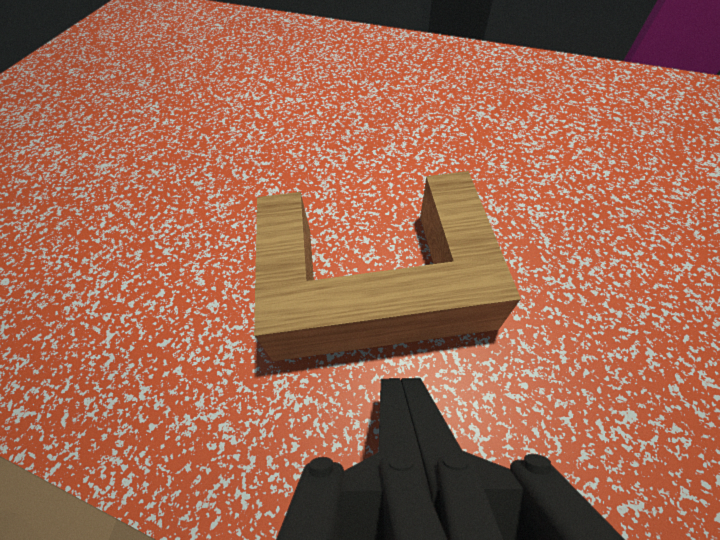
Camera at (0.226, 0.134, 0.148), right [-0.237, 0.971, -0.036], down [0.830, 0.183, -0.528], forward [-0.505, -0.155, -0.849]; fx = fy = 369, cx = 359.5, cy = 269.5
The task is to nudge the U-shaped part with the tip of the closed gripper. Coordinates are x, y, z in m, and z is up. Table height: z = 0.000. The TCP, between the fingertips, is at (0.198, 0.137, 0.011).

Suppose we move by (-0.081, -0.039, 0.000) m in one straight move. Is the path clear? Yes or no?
No

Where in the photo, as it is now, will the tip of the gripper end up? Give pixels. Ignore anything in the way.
(352, 217)

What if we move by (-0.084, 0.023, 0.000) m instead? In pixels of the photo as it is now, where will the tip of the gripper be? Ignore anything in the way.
(485, 234)
